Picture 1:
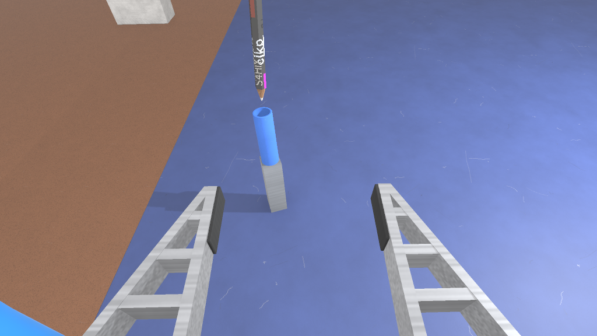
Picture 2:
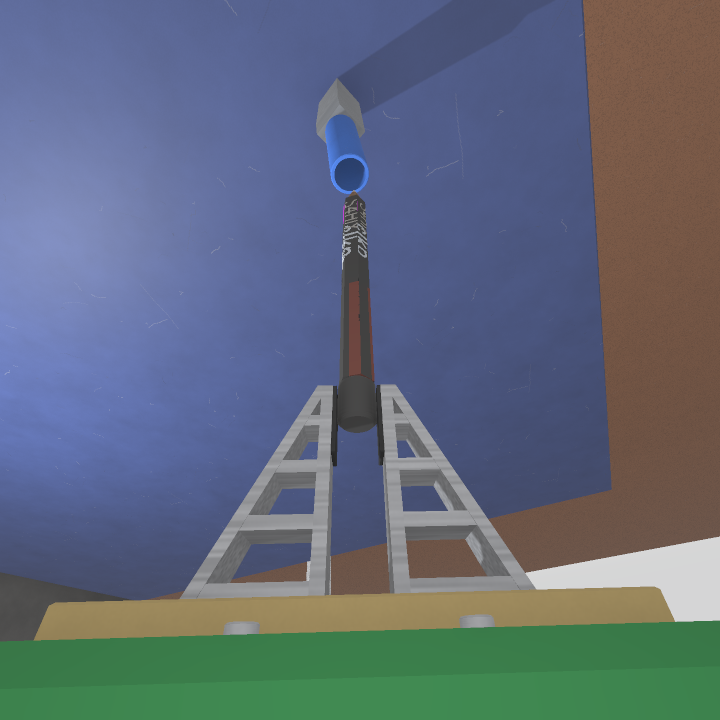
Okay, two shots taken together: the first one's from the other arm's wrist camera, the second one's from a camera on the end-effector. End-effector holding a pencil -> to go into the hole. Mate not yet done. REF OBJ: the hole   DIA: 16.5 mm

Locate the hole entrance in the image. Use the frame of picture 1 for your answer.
(262, 112)
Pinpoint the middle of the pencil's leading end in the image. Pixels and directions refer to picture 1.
(261, 100)
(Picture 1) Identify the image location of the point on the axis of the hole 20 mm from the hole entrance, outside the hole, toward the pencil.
(259, 94)
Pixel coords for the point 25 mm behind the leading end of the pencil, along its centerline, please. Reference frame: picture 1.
(260, 77)
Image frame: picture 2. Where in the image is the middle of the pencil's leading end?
(353, 191)
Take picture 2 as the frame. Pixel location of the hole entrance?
(350, 175)
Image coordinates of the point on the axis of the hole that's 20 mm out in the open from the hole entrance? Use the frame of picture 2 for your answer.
(353, 192)
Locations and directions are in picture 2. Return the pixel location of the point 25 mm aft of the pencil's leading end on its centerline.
(354, 216)
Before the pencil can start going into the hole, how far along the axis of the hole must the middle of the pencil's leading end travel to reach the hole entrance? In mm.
11.5 mm
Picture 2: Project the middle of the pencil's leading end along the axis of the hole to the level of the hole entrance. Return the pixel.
(351, 181)
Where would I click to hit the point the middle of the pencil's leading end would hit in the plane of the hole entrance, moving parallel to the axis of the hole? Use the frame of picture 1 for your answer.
(263, 110)
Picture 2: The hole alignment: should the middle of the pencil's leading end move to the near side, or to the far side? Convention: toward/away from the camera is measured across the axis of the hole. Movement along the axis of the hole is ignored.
Near side
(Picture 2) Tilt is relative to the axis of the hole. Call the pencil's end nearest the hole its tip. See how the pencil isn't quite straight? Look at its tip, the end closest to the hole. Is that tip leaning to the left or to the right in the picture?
Right
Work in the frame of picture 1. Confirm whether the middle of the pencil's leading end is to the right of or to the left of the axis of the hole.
Right
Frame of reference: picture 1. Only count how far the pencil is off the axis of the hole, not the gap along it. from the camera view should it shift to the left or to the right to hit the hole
to the left
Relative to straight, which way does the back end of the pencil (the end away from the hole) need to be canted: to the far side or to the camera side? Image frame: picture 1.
Far side
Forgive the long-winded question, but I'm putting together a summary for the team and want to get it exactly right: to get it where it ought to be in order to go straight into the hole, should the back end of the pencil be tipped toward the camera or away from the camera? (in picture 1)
Away
